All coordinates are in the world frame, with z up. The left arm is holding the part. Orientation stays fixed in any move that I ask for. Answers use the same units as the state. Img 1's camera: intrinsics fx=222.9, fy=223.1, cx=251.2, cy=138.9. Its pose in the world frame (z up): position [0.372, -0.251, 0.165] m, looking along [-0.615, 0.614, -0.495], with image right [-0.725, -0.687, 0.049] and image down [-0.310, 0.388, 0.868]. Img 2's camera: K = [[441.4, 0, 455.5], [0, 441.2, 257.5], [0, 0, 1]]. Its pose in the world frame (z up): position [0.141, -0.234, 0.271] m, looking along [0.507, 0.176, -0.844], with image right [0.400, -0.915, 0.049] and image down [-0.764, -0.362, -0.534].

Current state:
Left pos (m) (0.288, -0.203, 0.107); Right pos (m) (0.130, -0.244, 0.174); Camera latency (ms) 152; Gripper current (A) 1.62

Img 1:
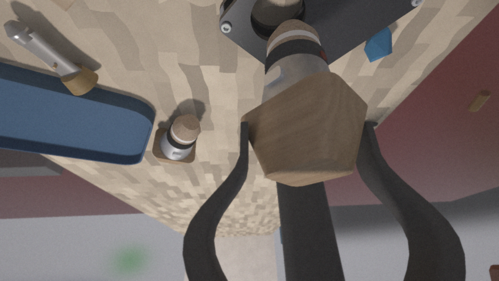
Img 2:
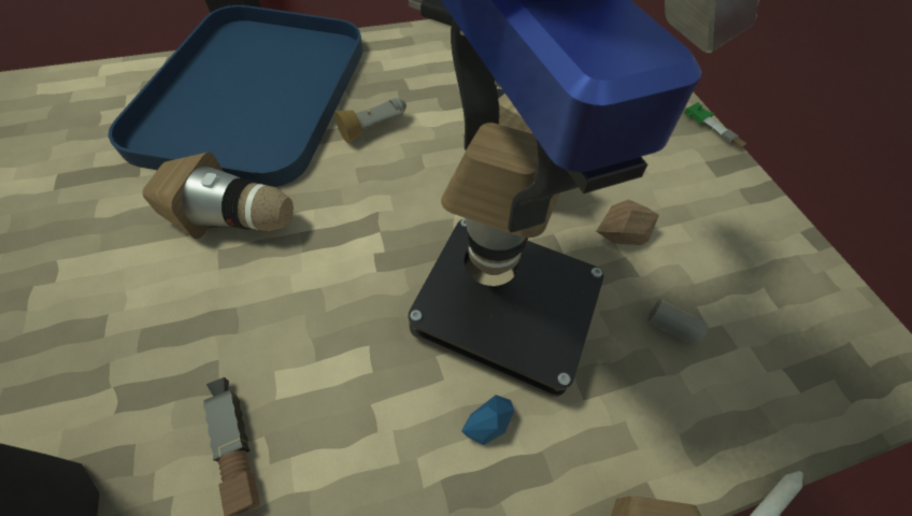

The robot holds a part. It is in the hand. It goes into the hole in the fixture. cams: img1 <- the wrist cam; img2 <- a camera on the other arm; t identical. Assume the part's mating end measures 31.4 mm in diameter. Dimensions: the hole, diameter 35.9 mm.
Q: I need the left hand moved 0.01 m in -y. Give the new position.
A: (0.288, -0.213, 0.107)
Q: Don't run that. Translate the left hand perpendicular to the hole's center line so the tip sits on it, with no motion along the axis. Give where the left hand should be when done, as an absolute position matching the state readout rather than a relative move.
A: (0.295, -0.200, 0.107)
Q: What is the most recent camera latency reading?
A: 152 ms
